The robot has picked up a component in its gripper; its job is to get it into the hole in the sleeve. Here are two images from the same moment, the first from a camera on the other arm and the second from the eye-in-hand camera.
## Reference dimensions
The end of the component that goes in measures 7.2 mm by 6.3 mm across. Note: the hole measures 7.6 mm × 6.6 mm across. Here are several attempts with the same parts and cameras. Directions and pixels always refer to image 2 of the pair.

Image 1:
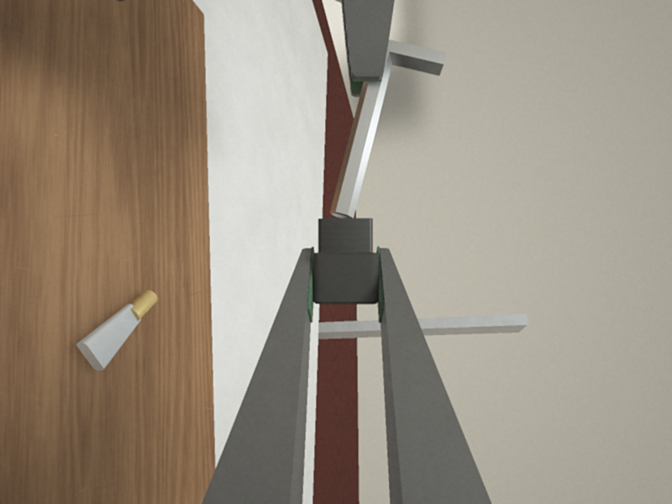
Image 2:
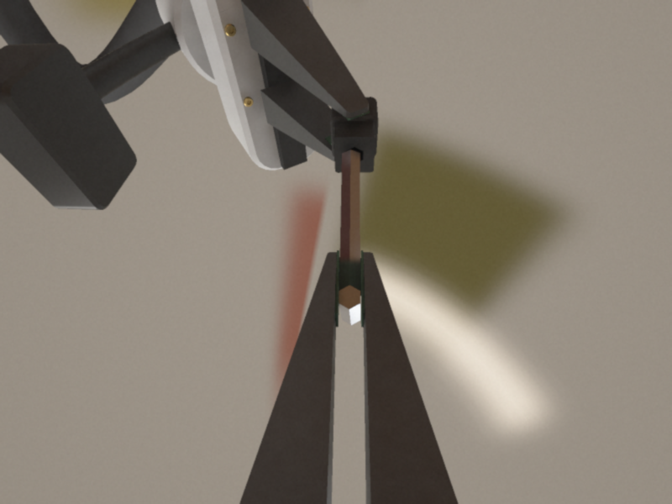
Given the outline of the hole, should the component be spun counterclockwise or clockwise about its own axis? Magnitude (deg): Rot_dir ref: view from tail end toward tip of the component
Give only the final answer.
1° clockwise
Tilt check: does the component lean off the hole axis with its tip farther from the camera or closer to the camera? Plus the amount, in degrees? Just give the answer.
14° closer
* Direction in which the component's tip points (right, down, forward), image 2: [0.02, -0.92, 0.39]

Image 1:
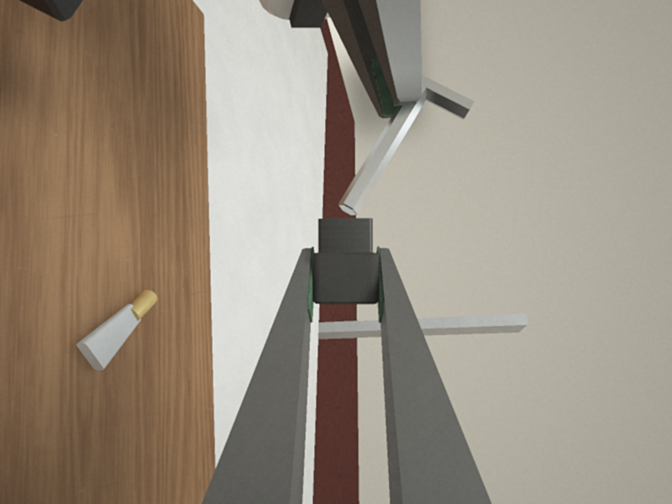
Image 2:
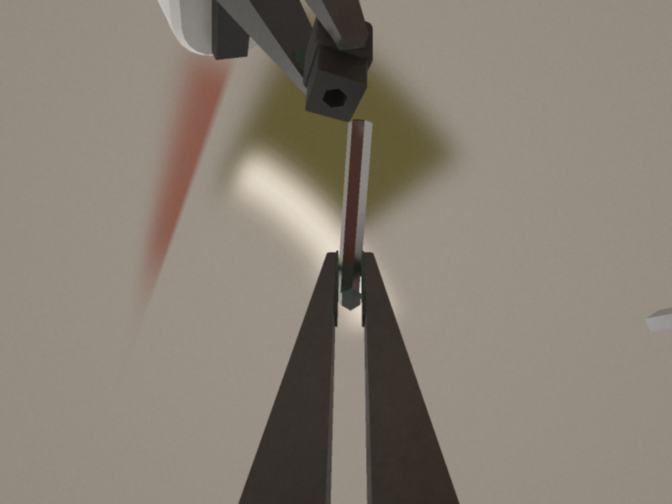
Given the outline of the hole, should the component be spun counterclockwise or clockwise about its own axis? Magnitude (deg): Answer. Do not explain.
0°
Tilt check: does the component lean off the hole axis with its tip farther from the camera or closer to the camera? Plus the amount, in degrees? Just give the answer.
31° closer
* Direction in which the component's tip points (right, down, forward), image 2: [0.07, -0.99, -0.16]

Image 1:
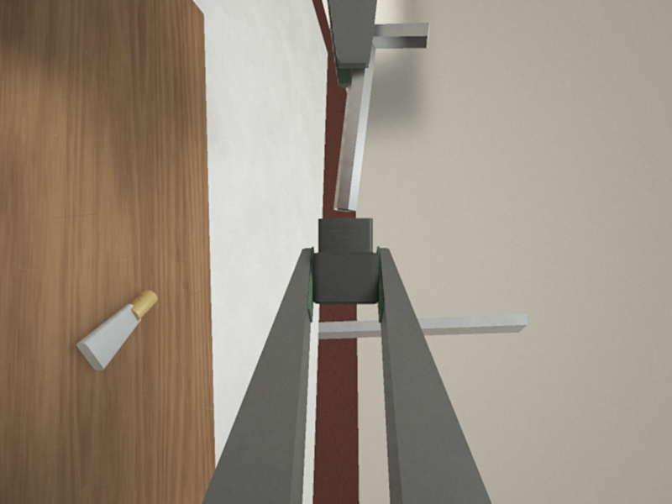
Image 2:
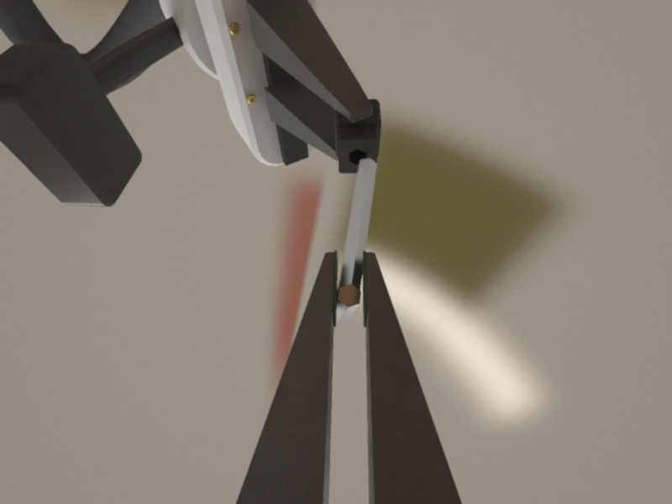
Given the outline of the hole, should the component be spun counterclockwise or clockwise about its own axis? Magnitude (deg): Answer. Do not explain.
12° counterclockwise
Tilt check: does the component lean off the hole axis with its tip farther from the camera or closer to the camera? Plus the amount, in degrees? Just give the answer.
7° closer
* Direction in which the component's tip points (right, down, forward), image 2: [0.16, -0.87, 0.47]
